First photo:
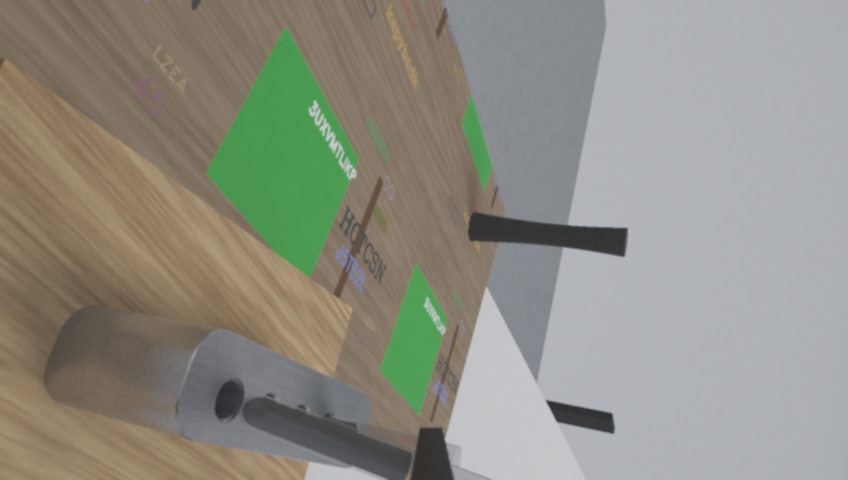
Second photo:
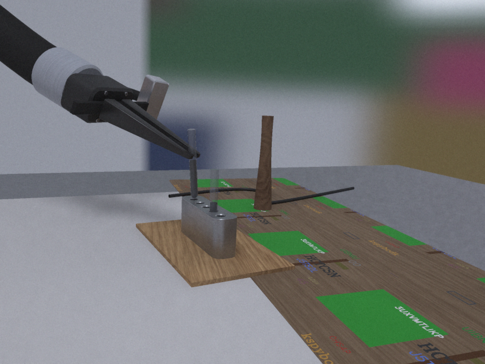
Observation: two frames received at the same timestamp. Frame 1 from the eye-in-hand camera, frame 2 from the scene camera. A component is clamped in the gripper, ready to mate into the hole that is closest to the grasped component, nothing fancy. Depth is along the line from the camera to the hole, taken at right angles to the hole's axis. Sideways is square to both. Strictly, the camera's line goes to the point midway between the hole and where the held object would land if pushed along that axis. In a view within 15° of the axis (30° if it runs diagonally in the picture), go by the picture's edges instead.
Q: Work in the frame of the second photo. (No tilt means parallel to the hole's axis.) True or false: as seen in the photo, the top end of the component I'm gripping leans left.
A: True
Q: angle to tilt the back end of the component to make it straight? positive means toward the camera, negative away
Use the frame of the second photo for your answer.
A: -6°
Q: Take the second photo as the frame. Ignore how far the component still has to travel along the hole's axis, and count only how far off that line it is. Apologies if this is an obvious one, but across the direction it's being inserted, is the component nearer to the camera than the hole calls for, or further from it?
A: nearer
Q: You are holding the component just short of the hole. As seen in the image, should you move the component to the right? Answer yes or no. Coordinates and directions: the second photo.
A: No
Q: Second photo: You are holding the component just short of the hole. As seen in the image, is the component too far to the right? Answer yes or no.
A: Yes
